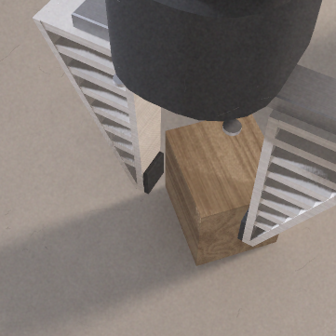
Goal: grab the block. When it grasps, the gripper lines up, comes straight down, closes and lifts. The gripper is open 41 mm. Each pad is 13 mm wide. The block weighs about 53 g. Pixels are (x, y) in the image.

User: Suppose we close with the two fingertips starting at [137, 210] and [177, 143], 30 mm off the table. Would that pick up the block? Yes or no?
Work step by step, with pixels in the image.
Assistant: Way in: a finger hits the block at [186, 125].
Answer: No
